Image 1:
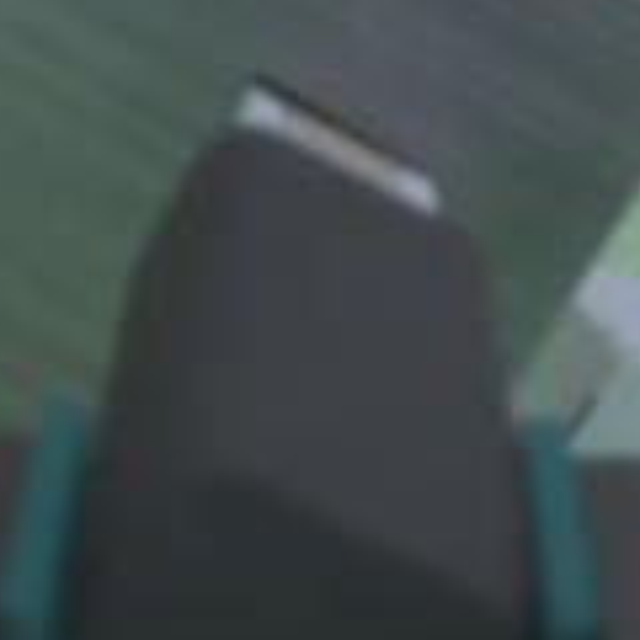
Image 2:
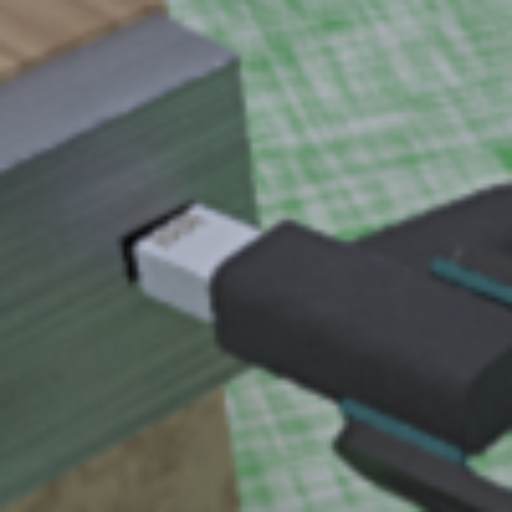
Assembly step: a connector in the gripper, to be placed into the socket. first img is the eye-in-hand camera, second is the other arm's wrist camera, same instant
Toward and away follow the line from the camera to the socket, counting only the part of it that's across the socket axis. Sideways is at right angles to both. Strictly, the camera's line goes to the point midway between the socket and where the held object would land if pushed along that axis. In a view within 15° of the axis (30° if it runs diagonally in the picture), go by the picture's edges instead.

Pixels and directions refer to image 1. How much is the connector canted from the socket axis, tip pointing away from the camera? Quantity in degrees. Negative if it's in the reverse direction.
0

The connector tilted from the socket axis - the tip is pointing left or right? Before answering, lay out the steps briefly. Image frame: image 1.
Tip at (314, 183)
50 mm back along its center line: (299, 599)
If it were straight, that would be at (135, 514)
The difference has a component of 184.9 px right
At about 25.59 px/mm, that's 184.9 / 25.59 = 7.2 mm
Its rear end leans asin(7.2 / 50) = 8° that way, so its tip points left
So: Left

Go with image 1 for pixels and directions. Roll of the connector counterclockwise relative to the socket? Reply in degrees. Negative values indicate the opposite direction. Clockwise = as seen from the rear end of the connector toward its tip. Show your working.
Across its tip, its midline runs from (224, 136) to (402, 230)
Matched to the socket, that would run from (224, 136) to (402, 230)
So it's rolled about 0°
So: 0
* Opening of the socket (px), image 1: (318, 175)
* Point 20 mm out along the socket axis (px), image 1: (263, 277)
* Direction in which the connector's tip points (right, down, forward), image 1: [-0.03, -0.30, 0.95]
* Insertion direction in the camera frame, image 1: [0.10, -0.23, 0.97]
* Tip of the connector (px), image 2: (168, 248)
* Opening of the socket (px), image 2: (160, 243)
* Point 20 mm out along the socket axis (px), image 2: (258, 303)
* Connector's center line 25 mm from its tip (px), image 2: (313, 310)
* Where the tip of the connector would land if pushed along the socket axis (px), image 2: (160, 243)
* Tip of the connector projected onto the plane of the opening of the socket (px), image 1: (318, 176)
